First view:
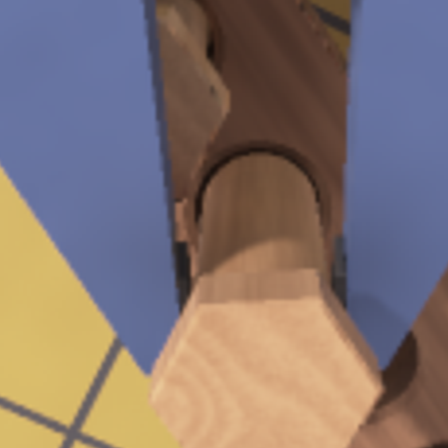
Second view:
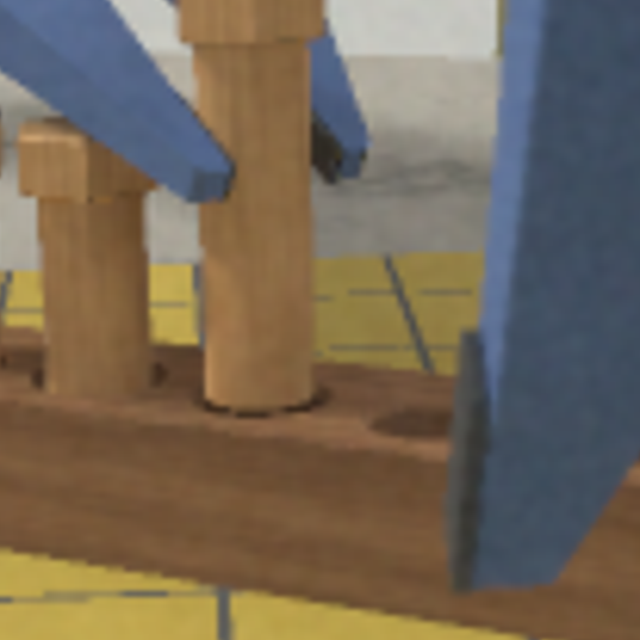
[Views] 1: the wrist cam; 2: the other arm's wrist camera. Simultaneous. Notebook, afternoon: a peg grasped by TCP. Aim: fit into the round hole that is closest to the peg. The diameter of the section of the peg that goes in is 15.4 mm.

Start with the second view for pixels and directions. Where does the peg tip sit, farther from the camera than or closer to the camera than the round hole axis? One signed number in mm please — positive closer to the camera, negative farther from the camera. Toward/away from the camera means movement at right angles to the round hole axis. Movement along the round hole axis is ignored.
-1
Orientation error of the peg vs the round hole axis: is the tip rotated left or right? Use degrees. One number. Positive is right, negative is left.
0
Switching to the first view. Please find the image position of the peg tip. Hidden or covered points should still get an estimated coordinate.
[259, 209]
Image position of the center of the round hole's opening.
[257, 213]
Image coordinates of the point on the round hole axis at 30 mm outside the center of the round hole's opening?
[259, 293]
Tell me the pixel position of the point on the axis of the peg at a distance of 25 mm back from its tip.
[261, 273]
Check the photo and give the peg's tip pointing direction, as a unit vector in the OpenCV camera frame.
[0.02, -0.40, 0.91]
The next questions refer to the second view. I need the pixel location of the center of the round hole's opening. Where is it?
[261, 396]
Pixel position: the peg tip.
[260, 393]
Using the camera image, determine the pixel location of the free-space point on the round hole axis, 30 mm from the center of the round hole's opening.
[255, 185]
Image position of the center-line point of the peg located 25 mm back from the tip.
[255, 219]
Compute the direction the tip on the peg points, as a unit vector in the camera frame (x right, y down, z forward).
[0.05, 0.93, 0.35]
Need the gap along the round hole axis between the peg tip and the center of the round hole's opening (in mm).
0
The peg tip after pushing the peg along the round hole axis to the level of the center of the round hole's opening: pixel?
[260, 394]
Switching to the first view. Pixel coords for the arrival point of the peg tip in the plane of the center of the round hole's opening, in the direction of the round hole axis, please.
[259, 209]
